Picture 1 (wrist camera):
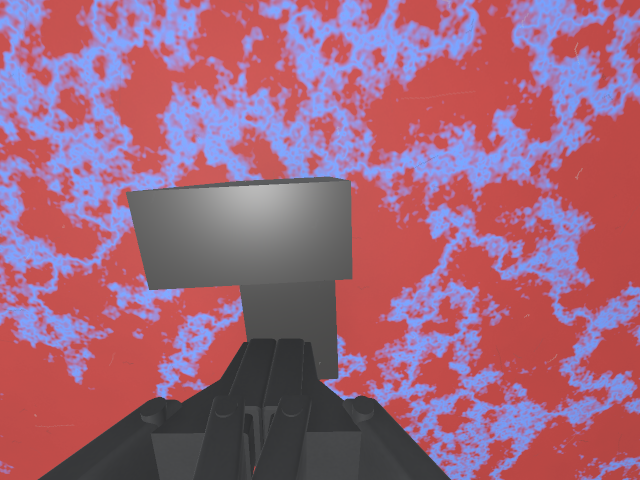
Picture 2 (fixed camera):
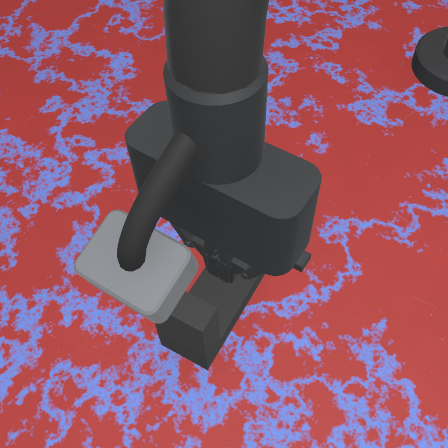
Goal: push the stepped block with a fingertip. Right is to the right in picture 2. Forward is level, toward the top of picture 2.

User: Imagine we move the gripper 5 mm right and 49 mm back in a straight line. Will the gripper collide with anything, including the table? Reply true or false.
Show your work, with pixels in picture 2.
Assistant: Path of the gripper's tip: (224, 268) to (232, 335)
Height above the table: 40 mm to 40 mm
After 34 mm, a finger hits the stepped block at (212, 305).
Answer: true
